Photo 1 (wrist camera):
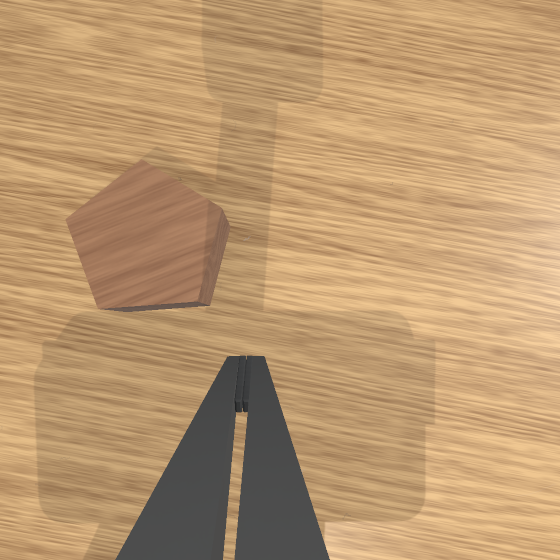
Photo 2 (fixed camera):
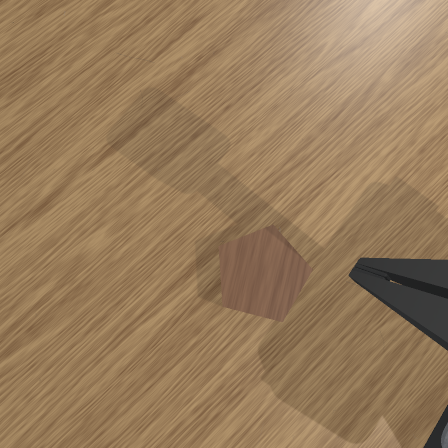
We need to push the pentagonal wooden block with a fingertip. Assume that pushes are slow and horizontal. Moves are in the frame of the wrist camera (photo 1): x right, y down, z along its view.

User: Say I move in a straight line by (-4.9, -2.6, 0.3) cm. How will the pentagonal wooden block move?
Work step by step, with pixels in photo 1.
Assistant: The push goes from (246, 360) to (98, 280).
In photo 1, it goes mostly left.
The center of mass is at (156, 246). Projected to the push's height, it's at (150, 242).
The push's line passes below the center of mass.
Pushing left, below the center of mass, turns it clockwise.
Answer: It slides, and turns clockwise by about 25° (seen from above).

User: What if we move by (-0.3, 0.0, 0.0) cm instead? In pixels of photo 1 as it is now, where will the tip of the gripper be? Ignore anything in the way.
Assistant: (237, 360)

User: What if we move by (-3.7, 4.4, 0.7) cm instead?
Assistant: (138, 485)

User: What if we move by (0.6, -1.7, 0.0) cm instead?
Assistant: (264, 308)

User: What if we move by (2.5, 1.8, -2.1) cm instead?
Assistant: (330, 440)
